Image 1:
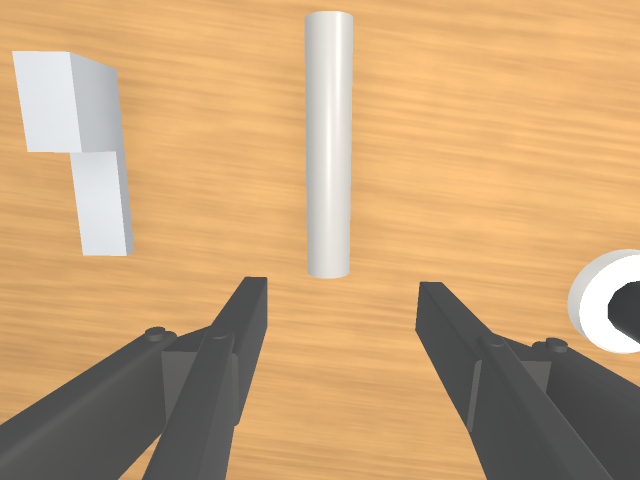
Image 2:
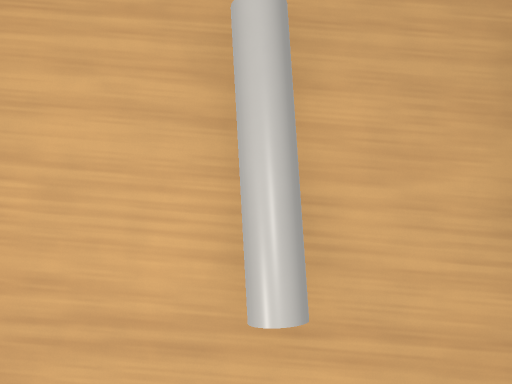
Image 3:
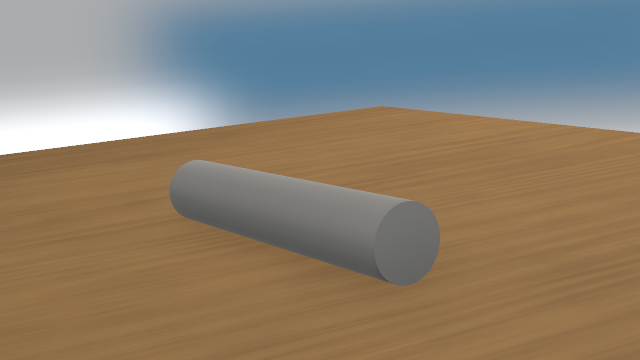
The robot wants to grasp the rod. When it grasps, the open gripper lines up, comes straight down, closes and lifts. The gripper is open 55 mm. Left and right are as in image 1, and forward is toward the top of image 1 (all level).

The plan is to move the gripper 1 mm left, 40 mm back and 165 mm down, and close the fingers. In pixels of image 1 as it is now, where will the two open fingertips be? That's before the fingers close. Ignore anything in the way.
(294, 268) and (363, 270)

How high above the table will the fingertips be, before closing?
28 mm

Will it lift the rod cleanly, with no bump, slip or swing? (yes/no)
no

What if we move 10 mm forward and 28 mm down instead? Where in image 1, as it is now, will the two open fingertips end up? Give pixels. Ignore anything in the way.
(275, 255) and (403, 258)

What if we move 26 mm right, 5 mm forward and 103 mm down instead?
(330, 229) and (419, 232)
